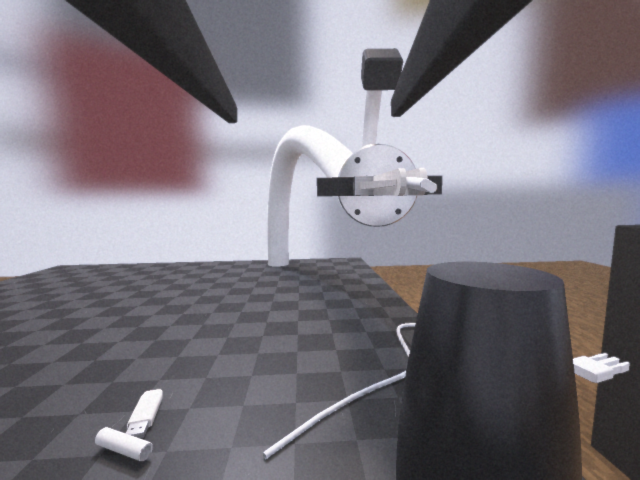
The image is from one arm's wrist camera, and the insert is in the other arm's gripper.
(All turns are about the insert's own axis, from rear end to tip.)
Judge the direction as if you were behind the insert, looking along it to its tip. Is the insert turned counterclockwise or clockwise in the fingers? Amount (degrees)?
31° counterclockwise

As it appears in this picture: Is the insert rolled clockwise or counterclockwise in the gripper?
clockwise
